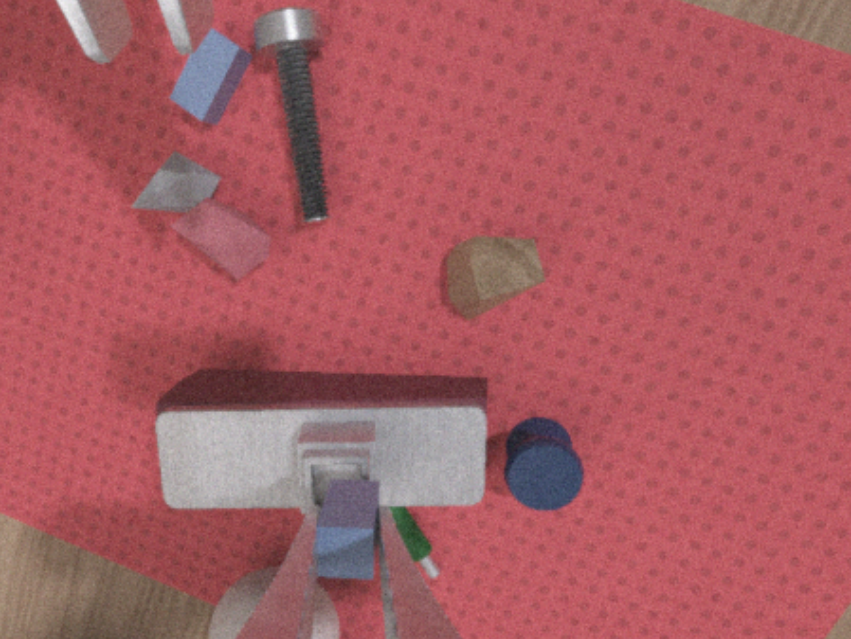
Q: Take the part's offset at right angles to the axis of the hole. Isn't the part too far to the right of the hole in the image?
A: Yes
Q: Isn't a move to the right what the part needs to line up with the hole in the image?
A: No
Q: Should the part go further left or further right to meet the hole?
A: left
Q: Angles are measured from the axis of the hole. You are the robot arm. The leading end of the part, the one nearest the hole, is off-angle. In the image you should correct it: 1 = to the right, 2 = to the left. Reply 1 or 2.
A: 2
